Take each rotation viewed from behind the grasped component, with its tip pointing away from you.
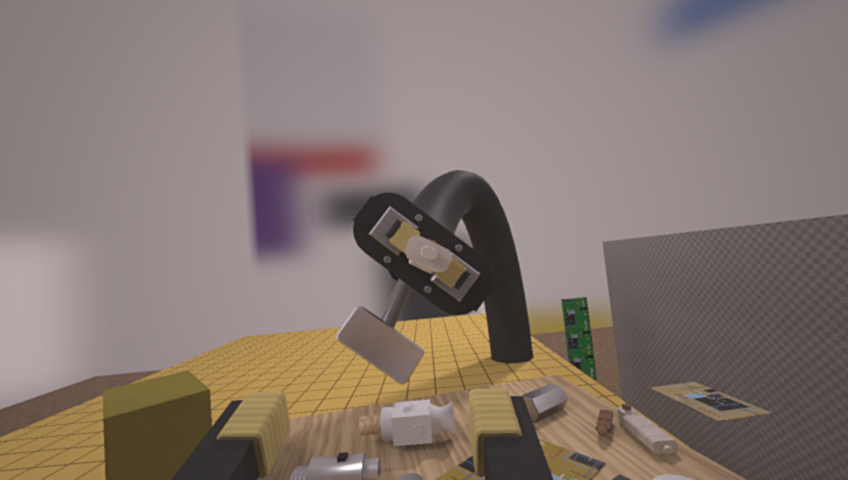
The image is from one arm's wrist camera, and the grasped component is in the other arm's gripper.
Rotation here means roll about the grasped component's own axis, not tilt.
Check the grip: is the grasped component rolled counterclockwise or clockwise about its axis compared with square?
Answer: clockwise
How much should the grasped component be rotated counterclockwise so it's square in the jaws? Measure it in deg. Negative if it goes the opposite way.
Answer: 11
